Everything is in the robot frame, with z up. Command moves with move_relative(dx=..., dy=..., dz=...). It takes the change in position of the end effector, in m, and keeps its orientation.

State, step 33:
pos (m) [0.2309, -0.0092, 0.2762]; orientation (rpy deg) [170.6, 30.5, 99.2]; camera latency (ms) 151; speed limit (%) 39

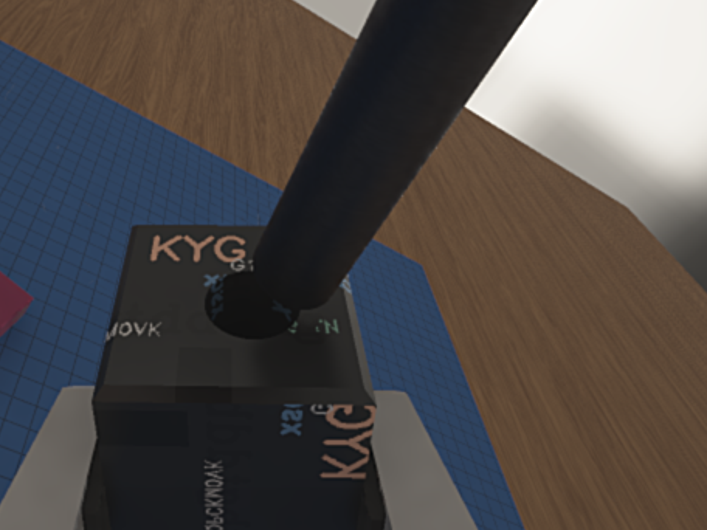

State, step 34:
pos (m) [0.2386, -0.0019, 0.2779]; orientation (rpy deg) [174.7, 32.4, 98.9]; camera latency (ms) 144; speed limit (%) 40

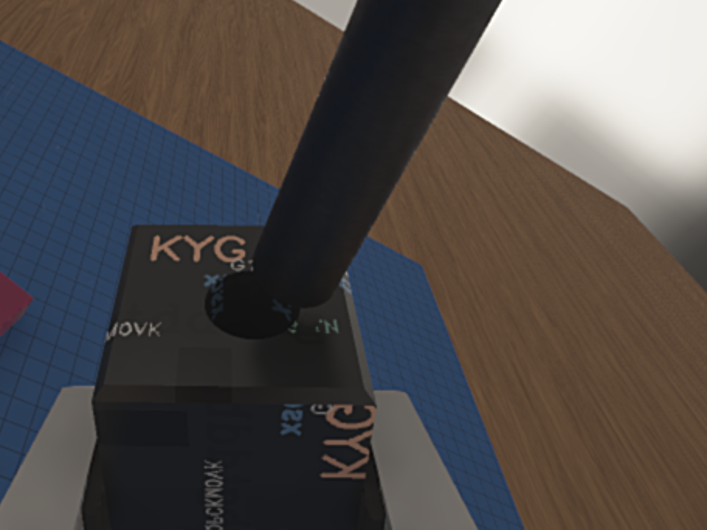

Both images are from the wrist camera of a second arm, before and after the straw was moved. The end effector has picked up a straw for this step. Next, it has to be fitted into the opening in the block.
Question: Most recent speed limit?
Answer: 40%
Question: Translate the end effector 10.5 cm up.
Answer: move_relative(dx=0.0000, dy=0.0000, dz=0.1050)
